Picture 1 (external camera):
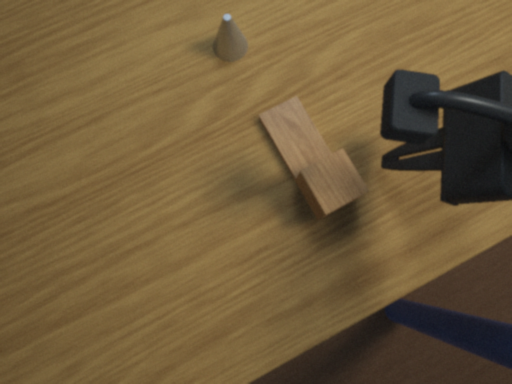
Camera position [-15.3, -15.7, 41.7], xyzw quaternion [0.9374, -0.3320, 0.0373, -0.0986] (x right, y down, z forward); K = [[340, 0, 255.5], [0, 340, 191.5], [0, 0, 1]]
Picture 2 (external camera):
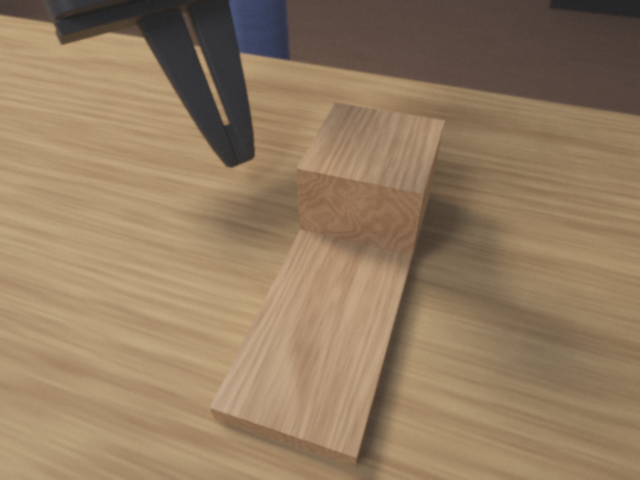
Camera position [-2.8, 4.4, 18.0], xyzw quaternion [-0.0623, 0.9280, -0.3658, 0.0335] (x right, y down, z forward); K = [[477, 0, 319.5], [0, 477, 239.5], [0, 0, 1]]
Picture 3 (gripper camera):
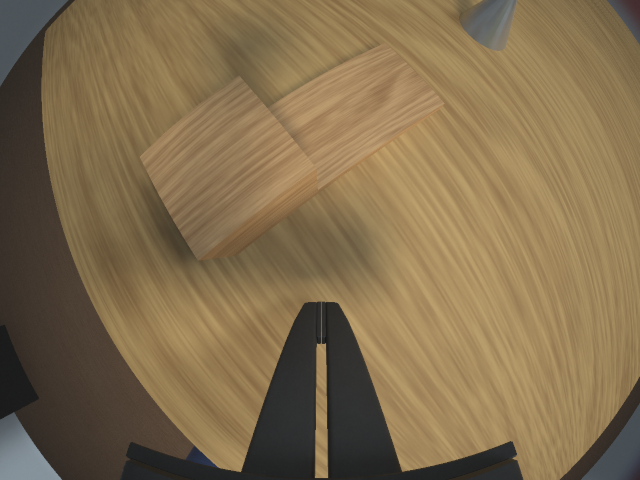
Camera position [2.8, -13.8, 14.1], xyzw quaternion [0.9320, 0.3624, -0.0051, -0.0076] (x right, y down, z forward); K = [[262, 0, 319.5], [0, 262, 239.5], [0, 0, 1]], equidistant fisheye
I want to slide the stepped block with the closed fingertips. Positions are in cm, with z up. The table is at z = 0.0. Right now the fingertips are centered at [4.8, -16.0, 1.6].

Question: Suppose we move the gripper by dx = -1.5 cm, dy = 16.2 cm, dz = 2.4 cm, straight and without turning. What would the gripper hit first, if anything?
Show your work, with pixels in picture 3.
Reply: Path of the gripper's tip: [321, 305] to [494, 67]
Height above the table: 1.6 cm to 4.0 cm
Nothing is in the way.
Answer: Nothing
